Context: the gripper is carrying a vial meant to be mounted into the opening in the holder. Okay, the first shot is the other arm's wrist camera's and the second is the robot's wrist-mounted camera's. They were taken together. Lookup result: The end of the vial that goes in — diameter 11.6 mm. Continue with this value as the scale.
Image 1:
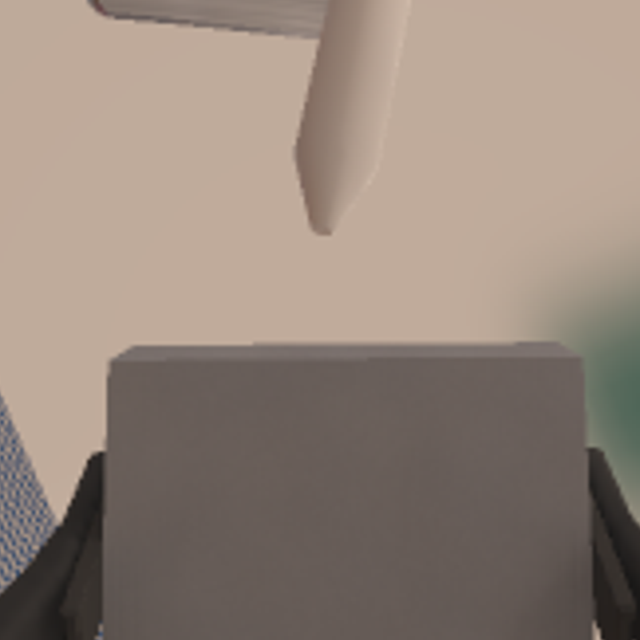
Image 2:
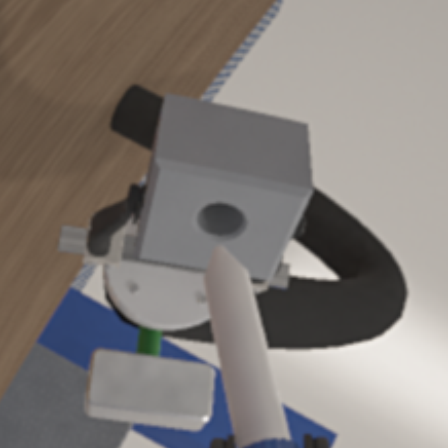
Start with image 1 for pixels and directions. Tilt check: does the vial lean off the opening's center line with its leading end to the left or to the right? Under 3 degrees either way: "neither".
left
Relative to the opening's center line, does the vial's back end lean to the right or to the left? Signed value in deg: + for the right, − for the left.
11
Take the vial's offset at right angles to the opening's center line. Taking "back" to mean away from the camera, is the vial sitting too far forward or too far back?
too far back
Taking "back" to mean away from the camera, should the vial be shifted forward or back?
forward
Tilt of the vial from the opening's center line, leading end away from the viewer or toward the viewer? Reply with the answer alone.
toward
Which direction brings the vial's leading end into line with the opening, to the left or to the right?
right
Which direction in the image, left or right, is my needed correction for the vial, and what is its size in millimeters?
Right, 2.8 mm
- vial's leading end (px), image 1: (321, 230)
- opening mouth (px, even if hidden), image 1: (345, 395)
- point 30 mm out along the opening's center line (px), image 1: (343, 157)
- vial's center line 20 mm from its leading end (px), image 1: (348, 102)
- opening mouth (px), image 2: (219, 222)
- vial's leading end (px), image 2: (219, 249)
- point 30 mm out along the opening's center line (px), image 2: (216, 298)
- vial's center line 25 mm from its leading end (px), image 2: (236, 323)
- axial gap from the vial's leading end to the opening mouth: 26.3 mm
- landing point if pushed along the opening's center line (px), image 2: (222, 182)
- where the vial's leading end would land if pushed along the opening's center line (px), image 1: (322, 425)
